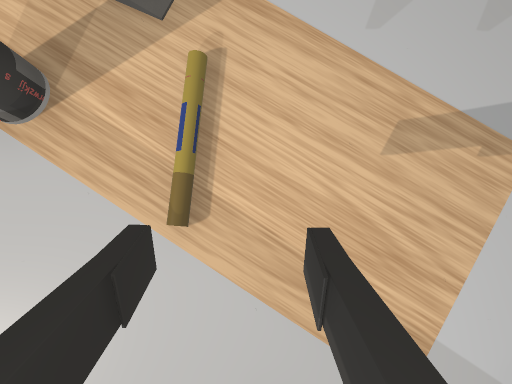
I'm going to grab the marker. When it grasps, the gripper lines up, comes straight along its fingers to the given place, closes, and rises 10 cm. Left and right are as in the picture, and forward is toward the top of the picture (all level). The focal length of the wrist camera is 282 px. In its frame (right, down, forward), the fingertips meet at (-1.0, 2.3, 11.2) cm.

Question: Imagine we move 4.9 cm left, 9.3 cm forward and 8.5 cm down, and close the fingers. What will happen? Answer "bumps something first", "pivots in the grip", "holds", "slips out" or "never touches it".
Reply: never touches it

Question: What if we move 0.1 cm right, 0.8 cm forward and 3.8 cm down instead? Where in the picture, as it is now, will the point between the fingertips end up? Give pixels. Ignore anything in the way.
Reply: (237, 229)

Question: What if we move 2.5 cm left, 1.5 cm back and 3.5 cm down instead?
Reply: (186, 273)
